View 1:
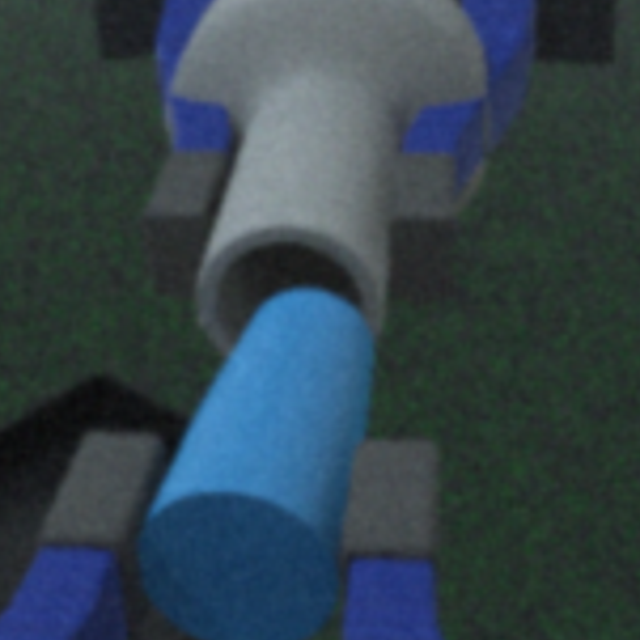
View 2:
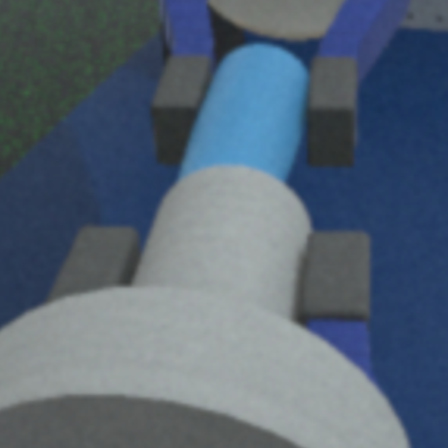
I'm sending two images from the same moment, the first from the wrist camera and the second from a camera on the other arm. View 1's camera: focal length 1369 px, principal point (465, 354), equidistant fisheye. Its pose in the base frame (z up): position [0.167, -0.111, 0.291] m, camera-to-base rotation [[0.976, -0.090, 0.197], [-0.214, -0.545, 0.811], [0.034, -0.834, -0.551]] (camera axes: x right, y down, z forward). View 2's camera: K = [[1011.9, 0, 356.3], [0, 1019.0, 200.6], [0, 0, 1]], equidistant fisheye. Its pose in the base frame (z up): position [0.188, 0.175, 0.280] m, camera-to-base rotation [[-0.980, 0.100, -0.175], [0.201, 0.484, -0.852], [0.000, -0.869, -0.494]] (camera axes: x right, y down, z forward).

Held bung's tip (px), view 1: (310, 346)
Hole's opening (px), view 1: (288, 307)
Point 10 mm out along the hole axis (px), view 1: (279, 350)
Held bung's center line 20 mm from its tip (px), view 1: (281, 434)
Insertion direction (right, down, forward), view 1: [0.00, -0.56, 0.83]
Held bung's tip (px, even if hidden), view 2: (218, 214)
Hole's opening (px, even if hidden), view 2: (233, 234)
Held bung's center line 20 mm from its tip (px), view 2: (240, 153)
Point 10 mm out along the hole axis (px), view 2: (241, 202)
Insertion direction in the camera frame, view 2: [-0.02, 0.48, -0.87]
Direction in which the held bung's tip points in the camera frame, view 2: [-0.08, 0.54, -0.84]
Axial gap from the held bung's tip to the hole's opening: 8 mm
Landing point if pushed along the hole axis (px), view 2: (211, 238)
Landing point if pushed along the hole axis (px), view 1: (316, 313)
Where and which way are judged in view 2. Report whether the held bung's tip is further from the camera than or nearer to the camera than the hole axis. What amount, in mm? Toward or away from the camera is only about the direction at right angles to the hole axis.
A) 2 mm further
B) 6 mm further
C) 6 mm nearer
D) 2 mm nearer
A
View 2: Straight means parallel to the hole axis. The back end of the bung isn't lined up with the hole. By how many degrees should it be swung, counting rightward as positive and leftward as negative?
-3°
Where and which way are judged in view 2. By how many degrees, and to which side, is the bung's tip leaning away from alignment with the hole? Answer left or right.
3 degrees, left
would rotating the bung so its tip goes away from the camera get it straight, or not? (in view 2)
no
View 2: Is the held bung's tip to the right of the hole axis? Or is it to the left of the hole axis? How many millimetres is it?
3 mm left
